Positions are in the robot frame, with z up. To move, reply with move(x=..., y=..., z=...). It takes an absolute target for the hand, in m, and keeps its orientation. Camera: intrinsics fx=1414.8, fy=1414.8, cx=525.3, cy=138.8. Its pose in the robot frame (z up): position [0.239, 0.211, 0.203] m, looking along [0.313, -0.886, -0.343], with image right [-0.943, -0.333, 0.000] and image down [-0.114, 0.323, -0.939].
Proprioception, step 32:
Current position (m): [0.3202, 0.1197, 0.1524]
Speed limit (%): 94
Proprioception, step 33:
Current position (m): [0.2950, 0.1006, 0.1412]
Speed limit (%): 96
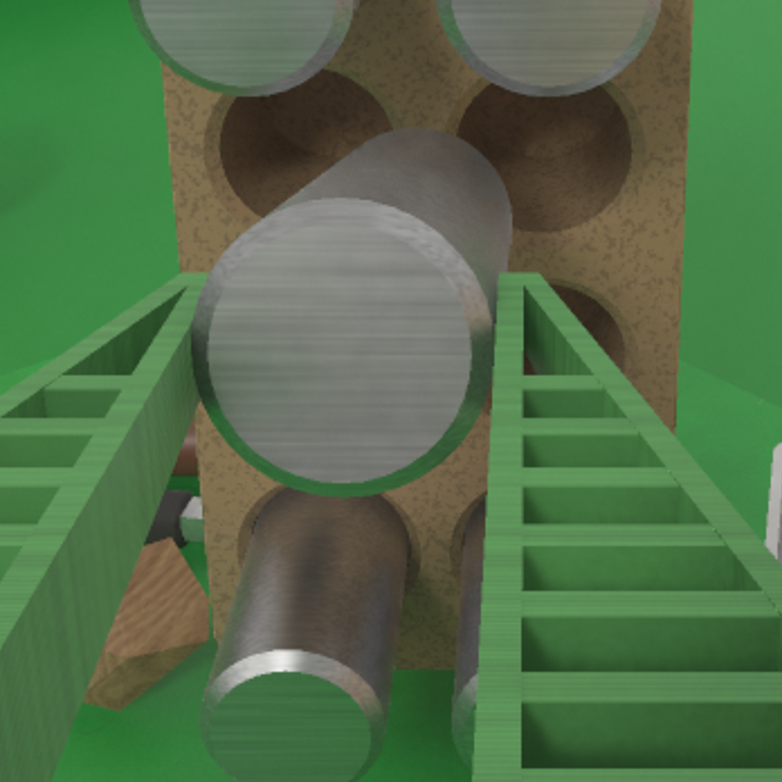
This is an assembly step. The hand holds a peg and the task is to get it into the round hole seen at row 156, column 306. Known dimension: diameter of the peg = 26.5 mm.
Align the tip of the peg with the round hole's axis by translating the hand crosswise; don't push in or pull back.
move(x=0.3121, y=0.1066, z=0.1440)
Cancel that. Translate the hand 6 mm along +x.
move(x=0.3010, y=0.1006, z=0.1412)
